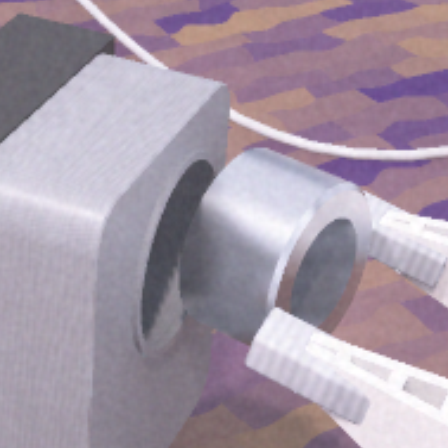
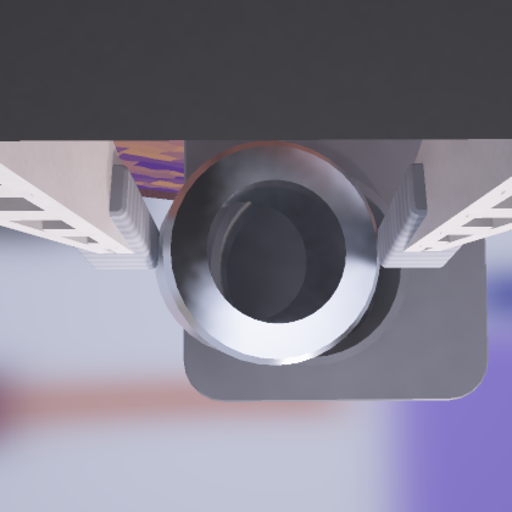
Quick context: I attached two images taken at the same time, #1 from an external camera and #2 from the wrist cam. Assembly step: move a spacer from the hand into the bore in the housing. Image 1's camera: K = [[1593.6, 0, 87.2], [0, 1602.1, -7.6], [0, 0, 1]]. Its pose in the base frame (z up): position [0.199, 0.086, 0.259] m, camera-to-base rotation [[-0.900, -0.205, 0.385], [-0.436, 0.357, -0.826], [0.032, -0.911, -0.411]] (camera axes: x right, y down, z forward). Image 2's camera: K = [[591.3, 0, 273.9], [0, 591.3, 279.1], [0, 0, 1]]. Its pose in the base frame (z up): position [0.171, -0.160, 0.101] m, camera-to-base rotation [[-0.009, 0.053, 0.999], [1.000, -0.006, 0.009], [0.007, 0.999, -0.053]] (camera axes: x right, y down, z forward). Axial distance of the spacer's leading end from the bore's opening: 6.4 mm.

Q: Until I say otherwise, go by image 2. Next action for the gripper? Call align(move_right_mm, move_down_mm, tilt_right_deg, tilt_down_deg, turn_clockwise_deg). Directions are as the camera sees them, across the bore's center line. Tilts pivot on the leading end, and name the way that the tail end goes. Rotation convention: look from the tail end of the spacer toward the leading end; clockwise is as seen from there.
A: align(11.8, 0.4, -14, 0, 0)
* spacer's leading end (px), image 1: (234, 234)
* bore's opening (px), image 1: (180, 253)
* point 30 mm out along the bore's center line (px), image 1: (333, 298)
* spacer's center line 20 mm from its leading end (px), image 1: (322, 274)
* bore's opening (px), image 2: (310, 265)
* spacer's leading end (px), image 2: (250, 261)
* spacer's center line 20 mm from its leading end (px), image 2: (278, 251)
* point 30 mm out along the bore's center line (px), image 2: (324, 250)
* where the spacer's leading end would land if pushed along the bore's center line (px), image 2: (251, 263)
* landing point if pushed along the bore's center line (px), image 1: (203, 226)

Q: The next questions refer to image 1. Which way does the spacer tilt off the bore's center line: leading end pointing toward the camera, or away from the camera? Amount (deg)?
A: away, 12.3°
